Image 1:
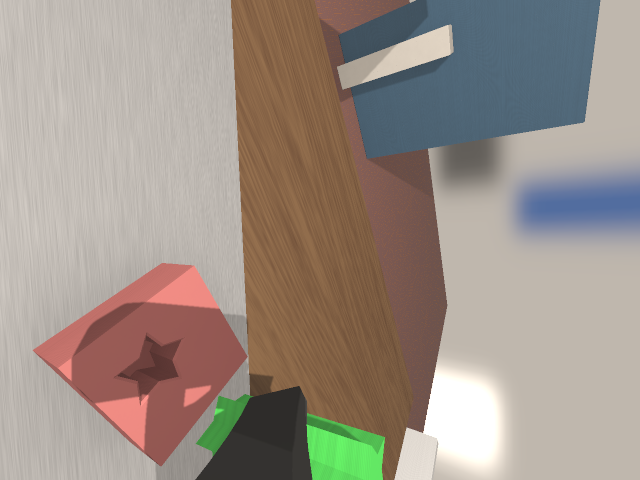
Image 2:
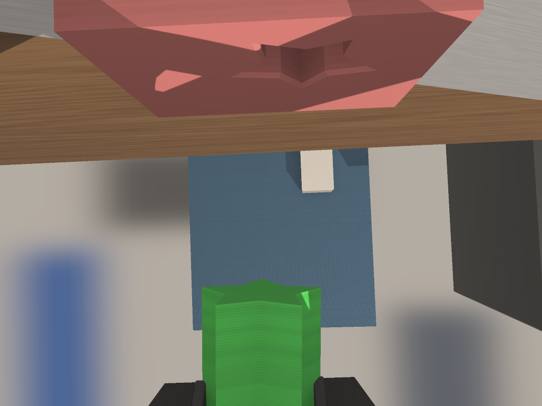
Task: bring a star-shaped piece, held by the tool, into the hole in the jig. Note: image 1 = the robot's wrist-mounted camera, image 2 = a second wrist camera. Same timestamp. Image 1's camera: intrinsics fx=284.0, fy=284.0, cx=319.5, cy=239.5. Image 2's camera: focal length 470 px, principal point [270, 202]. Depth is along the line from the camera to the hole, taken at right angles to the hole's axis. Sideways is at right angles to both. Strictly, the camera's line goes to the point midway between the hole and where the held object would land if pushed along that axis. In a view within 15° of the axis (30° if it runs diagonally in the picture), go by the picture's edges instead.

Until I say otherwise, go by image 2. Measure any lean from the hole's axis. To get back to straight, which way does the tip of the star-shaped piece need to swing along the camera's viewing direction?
Away from the camera

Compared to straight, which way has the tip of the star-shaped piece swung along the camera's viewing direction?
Toward the camera

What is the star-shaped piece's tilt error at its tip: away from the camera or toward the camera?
The tip is off by 5° toward the camera.

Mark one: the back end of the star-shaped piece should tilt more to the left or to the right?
right

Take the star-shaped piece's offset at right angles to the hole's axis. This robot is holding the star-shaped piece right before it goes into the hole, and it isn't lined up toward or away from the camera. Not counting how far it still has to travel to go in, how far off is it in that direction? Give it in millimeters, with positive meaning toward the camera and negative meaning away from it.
+5.0 mm

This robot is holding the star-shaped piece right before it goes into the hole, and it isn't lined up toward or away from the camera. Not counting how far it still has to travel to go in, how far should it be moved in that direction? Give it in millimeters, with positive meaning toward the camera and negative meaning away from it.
-5.0 mm

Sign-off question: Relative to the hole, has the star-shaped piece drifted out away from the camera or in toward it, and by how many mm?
In toward the camera, 5.0 mm

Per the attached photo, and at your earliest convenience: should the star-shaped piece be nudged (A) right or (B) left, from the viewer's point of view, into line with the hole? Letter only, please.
A

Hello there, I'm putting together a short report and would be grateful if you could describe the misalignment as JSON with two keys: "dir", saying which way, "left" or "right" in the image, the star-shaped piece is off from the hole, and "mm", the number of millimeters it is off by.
{"dir": "left", "mm": 10.5}
